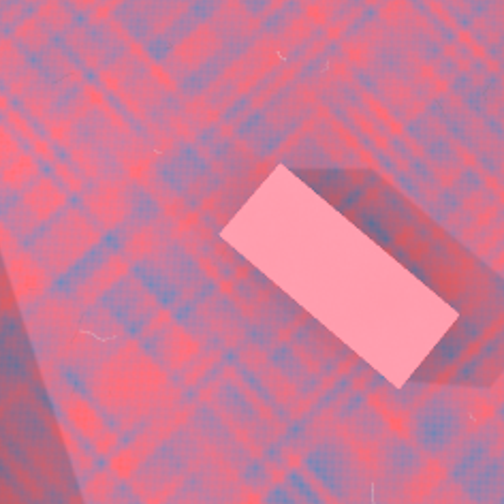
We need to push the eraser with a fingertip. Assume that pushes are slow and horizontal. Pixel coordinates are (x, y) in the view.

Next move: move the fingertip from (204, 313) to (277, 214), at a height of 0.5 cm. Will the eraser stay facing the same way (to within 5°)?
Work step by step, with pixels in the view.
In the view, it goes mostly up.
The center of mass is at (340, 273).
The push's line passes left of the center of mass.
Pushing up, left of the center of mass, turns it clockwise.
Answer: No
